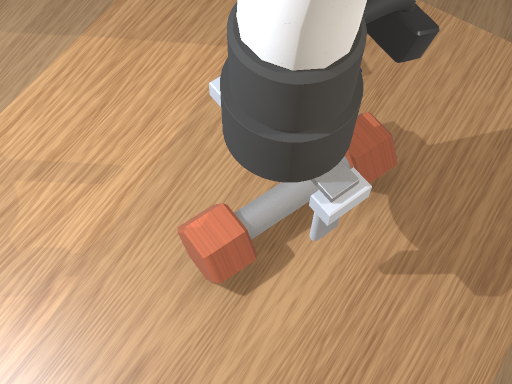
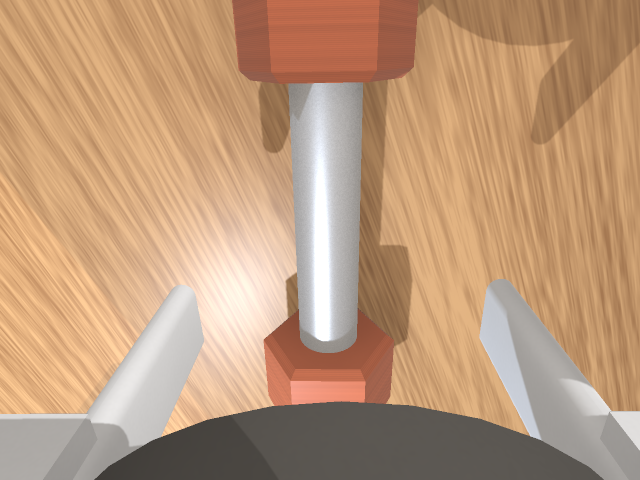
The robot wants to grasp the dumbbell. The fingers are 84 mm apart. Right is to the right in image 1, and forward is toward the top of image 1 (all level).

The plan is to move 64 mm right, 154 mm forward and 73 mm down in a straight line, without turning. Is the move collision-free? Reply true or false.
false
